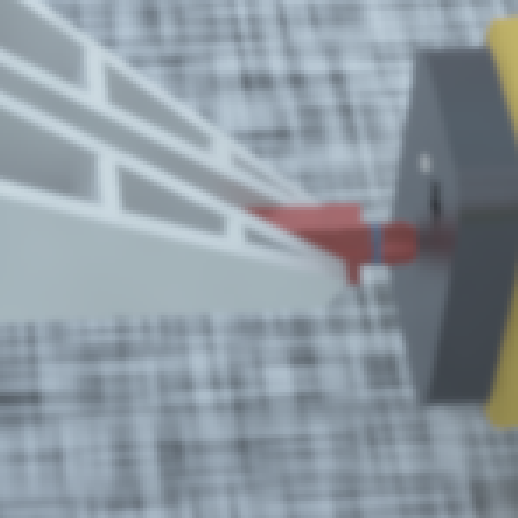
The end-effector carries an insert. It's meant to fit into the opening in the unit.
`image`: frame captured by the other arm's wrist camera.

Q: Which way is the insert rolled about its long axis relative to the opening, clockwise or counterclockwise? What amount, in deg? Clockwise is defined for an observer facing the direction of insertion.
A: Can't tell exactly from this view: somewhere between 33° clockwise and 4° counterclockwise. I'd look again from closer, or from another side.
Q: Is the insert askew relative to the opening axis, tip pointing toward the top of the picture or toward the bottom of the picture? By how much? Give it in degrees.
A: 0°
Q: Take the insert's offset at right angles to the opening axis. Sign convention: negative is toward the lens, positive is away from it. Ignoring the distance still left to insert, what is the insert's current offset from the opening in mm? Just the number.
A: 10.9
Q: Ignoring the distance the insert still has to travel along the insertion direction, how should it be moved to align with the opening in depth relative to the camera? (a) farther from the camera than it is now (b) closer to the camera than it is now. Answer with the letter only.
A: b
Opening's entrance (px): (435, 200)
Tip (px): (415, 241)
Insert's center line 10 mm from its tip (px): (331, 245)
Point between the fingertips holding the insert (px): (329, 259)
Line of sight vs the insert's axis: 85°
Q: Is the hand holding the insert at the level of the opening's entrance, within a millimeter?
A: Yes
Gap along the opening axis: 0.4 mm
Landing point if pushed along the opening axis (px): (418, 241)
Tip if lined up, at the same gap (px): (432, 200)
